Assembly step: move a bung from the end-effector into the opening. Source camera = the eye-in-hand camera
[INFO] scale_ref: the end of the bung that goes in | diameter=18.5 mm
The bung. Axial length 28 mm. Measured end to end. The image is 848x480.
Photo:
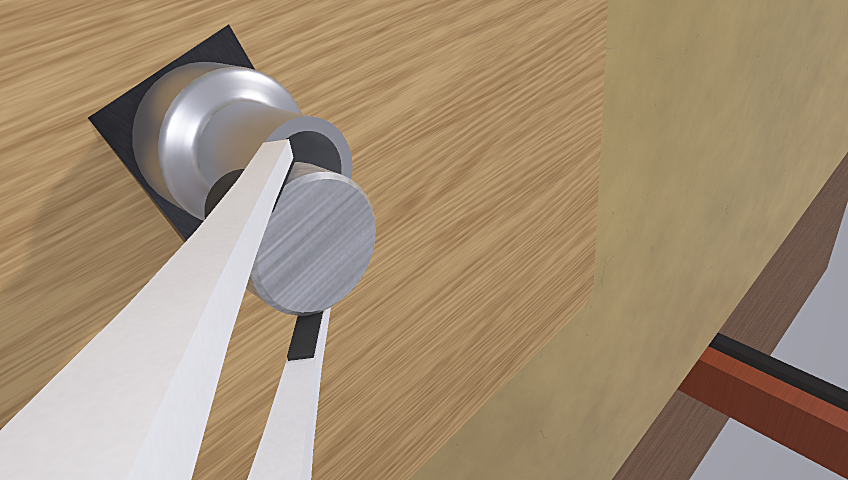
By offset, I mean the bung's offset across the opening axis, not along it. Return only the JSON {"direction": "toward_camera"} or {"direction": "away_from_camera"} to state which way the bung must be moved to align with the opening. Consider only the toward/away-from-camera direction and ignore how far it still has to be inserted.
{"direction": "away_from_camera"}
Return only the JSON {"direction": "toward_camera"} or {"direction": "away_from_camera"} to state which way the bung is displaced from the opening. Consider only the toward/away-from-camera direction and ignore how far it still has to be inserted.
{"direction": "toward_camera"}
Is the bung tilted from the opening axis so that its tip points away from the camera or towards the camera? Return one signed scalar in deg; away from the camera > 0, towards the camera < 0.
-0.7
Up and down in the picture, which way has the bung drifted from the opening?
Down
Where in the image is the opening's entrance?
(306, 173)
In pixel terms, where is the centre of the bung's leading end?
(242, 207)
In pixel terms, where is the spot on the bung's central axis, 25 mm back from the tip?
(309, 241)
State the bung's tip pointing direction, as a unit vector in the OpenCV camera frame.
[-0.67, -0.27, 0.69]
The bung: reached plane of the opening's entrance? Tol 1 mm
No
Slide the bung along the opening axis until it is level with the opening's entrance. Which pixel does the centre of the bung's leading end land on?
(233, 203)
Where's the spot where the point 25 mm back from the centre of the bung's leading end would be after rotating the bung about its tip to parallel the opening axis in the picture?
(308, 240)
